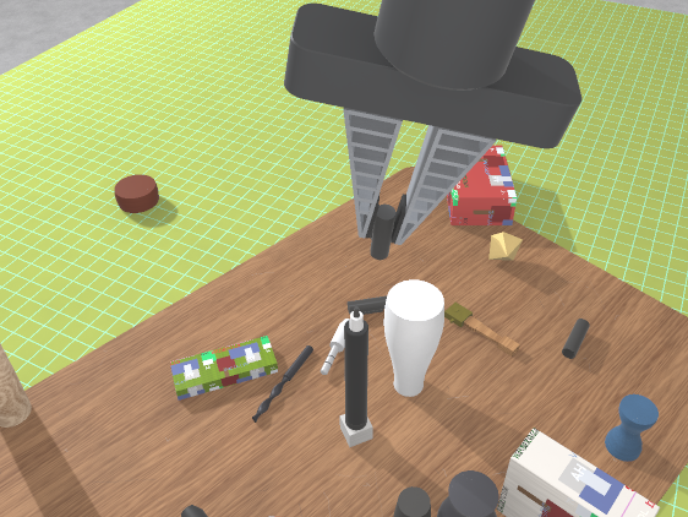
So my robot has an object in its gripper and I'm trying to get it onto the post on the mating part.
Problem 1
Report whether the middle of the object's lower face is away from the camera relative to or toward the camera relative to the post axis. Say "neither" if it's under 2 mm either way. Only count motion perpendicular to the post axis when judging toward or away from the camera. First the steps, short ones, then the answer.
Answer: Lower end at (379, 252), post at (356, 307)
Gap along the axis ≈ 35.0 mm
Pushed straight on, it lands at (378, 292)
Its miss has a component of 16.1 px away from the camera
Scale that way ≈ 1.11 px/mm
Offset = 16.1 / 1.11 = 14.5 mm
=> Away

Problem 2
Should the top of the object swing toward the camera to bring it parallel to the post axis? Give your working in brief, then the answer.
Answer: Lower end at (379, 252)
30 mm back along its center line: (384, 222)
If it were straight, that would be at (380, 215)
The difference has a component of 6.2 px toward the camera
At about 1.07 px/mm, that's 6.2 / 1.07 = 5.8 mm
Its top leans asin(5.8 / 30) = 11° that way, so its lower end points away from the camera
=> No

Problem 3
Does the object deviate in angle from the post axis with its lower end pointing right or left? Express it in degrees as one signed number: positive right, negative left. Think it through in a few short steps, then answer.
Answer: Lower end at (379, 252)
30 mm back along its center line: (384, 222)
If it were straight, that would be at (380, 215)
The difference has a component of 3.5 px right
At about 1.68 px/mm, that's 3.5 / 1.68 = 2.1 mm
Its top leans asin(2.1 / 30) = 4° that way, so its lower end points left
=> -4

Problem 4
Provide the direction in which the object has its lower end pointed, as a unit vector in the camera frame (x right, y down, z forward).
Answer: [-0.06, 0.62, 0.78]

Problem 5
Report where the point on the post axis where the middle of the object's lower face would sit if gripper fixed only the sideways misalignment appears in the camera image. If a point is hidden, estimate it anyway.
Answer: (356, 268)
